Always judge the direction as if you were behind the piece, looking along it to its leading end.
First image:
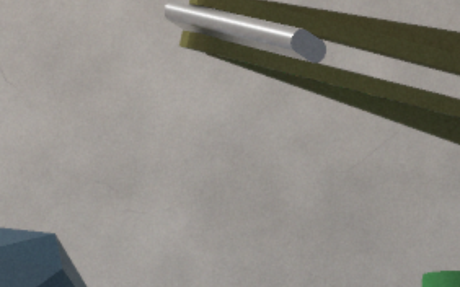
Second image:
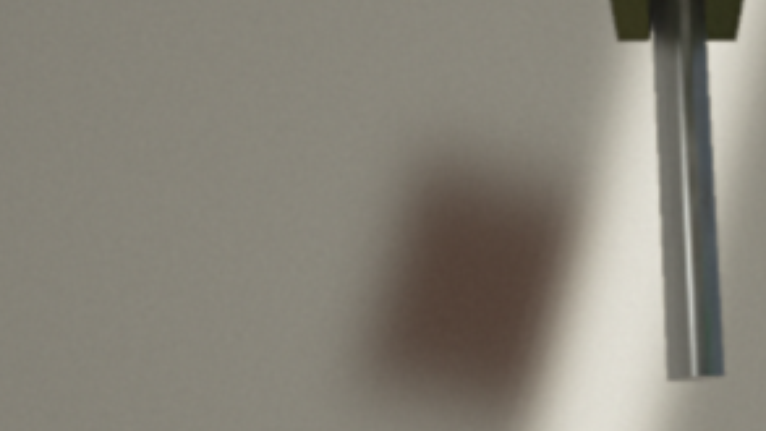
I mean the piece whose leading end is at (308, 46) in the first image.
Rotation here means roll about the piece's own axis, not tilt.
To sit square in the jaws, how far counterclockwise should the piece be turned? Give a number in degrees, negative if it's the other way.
-15
